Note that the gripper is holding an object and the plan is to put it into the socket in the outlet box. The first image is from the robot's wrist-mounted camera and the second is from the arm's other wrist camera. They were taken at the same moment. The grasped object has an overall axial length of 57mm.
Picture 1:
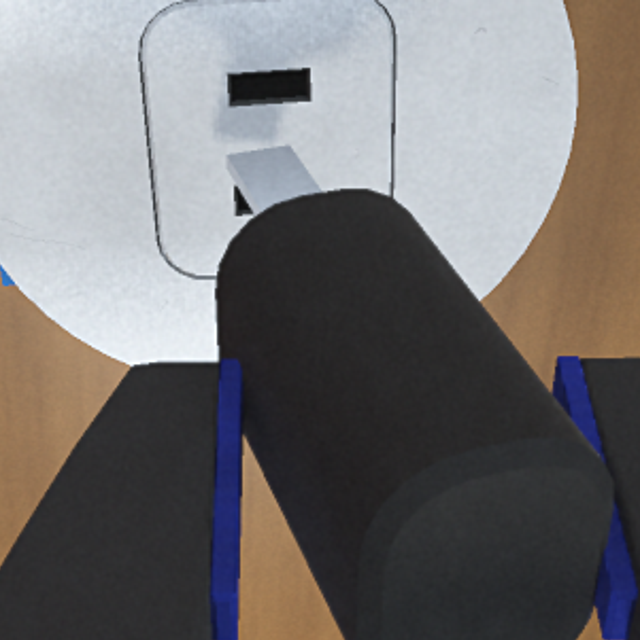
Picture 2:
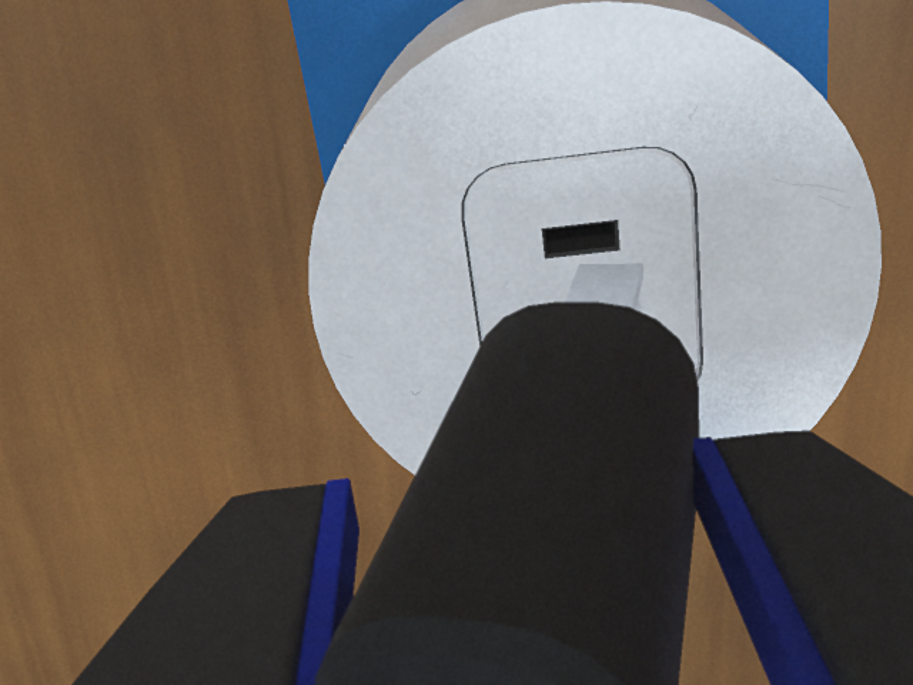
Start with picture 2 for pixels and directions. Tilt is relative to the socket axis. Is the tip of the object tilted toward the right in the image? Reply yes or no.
yes
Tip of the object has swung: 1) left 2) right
2
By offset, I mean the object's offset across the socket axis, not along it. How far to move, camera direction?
1 mm away from the camera.
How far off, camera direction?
1 mm too close to the camera.
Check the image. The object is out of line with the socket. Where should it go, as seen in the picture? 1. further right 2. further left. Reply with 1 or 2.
2
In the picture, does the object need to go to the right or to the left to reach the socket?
It needs to go to the left.
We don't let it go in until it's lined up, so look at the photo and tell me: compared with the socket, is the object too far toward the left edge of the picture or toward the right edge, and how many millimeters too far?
Toward the right edge, 2 mm
